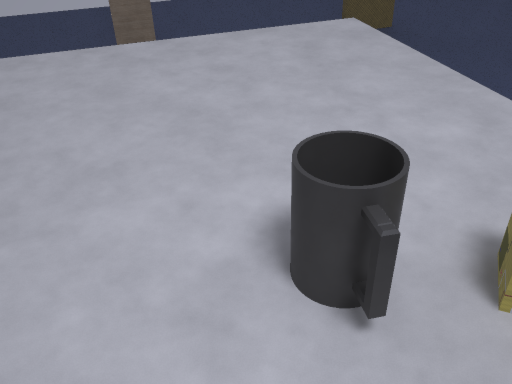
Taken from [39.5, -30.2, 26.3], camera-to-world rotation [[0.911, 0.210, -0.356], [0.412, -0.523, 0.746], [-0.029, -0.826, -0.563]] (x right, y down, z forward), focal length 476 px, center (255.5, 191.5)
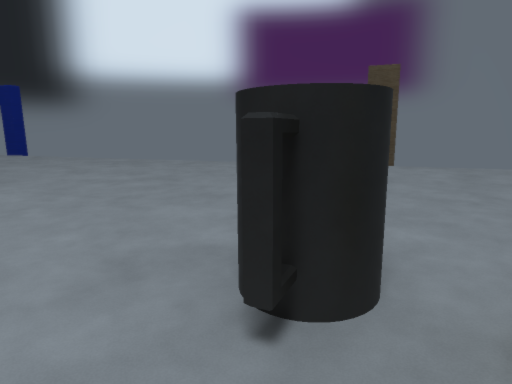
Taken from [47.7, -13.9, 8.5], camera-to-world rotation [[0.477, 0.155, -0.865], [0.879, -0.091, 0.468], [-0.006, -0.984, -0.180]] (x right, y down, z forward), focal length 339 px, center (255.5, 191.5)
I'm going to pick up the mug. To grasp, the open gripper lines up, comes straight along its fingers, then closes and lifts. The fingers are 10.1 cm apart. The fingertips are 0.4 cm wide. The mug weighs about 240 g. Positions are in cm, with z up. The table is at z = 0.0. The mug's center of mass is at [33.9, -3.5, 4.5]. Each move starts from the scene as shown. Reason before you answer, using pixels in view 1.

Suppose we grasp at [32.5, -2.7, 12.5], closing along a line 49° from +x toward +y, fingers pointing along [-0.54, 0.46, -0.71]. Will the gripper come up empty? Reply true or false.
Open fingertips: [268, 139] and [401, 106]
Their height above the table: 12.5 cm
Way in: clear.
Between the pads: nothing. They close 3.0 cm to the side of it.
Answer: true

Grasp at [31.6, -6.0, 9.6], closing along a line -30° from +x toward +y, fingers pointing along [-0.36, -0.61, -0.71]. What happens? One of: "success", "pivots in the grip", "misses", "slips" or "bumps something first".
Open fingertips: [260, 151] and [364, 221]
Their height above the table: 9.6 cm
Way in: clear.
The fingers overlap it by 1.2 cm from their tips.
They meet a corner or a slope.
That's too steep for friction to hold.
Answer: slips

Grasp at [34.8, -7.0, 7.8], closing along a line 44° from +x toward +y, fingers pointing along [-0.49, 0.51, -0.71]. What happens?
Open fingertips: [273, 246] and [418, 207]
Their height above the table: 7.8 cm
Way in: clear.
The fingers overlap it by 2.0 cm from their tips.
Width at the pads: 1.7 cm
Once gripped, the pads press on it head-on.
Weight: about 240 g
Center of mass: [346, 231]
The pads can hold that.
Answer: It's held firmly, and lifts cleanly.
